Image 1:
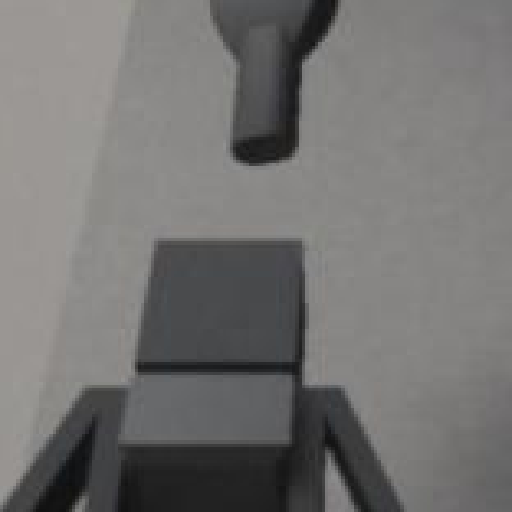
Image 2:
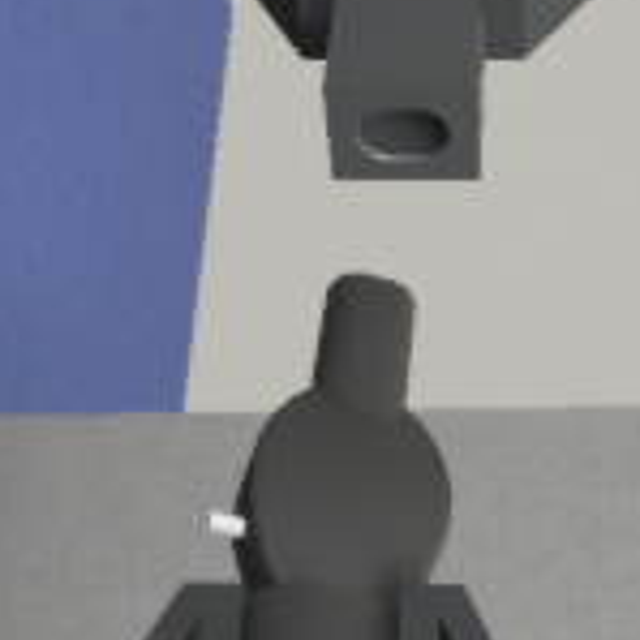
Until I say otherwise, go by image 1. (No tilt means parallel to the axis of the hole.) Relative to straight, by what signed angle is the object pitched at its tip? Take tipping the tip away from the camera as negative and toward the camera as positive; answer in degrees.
-9°
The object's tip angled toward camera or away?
away
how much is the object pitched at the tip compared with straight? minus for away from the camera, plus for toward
-9°
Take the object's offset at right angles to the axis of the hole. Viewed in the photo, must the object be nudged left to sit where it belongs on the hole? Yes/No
Yes
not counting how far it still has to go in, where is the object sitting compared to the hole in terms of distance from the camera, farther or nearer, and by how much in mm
farther, 0.8 mm
